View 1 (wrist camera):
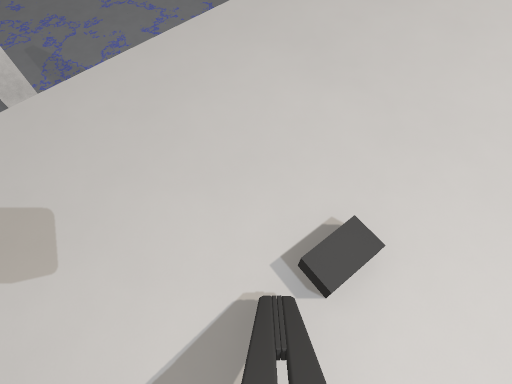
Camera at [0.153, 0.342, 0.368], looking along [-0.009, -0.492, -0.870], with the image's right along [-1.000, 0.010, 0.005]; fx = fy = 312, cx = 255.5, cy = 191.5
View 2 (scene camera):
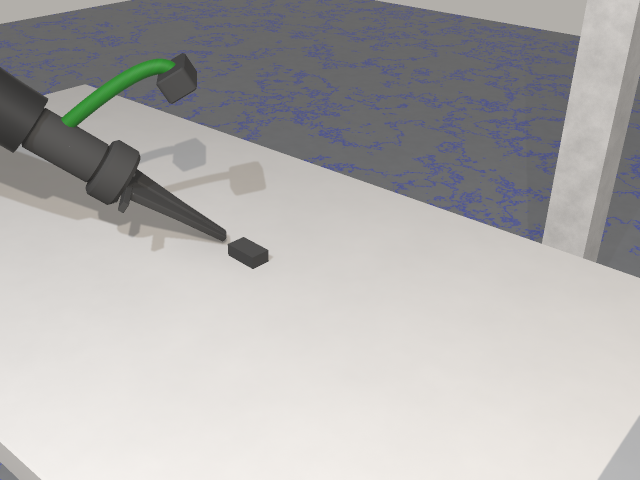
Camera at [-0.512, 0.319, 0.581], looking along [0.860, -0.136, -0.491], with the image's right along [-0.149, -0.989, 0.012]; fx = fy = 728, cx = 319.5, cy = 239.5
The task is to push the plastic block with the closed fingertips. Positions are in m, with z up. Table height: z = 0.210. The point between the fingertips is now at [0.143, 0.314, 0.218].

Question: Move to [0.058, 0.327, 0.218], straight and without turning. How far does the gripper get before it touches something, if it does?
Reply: All the way
